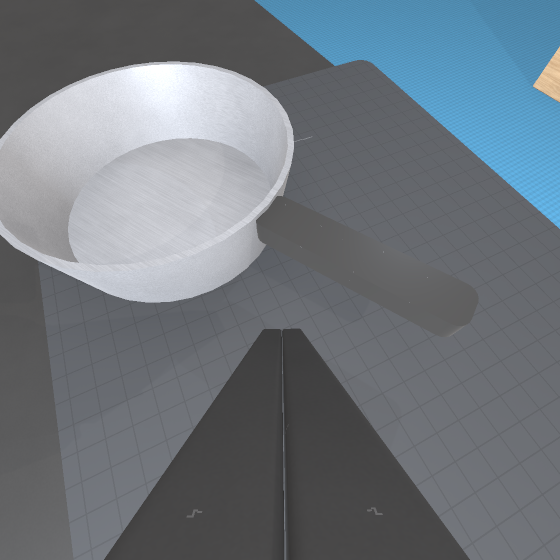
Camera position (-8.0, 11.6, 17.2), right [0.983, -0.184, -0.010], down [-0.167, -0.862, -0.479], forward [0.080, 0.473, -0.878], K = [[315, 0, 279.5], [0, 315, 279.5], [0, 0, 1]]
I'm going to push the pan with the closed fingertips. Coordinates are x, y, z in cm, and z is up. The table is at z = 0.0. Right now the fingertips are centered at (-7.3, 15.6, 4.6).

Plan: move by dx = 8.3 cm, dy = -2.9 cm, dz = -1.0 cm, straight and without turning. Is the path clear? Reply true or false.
true

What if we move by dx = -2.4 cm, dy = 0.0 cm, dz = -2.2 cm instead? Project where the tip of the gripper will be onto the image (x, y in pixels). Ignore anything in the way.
(231, 364)

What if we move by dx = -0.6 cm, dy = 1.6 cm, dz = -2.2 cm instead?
(264, 325)

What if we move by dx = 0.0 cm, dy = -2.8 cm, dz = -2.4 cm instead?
(294, 417)

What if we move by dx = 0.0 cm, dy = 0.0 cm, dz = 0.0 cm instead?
(282, 340)

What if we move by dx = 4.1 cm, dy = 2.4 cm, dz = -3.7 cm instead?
(346, 305)

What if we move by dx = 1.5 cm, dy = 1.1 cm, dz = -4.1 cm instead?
(306, 338)

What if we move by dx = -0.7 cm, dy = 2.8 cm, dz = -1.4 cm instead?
(256, 297)
